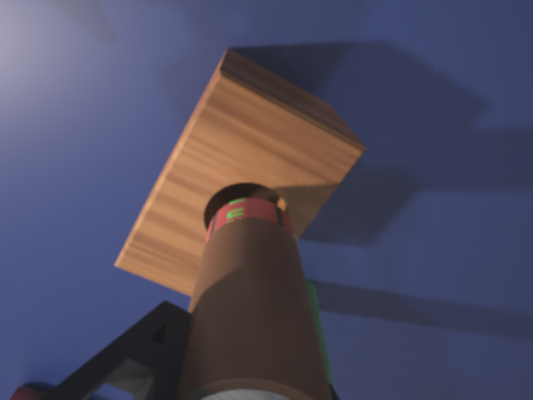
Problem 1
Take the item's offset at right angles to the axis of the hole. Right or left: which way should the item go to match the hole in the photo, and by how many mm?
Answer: Left, 1.5 mm
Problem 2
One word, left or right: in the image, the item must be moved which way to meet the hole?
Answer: left
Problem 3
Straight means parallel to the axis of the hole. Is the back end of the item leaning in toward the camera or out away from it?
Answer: toward
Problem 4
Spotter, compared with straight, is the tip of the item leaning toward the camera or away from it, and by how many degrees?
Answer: Away from the camera, 8°
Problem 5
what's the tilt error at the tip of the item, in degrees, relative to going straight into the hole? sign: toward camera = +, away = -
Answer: -8°
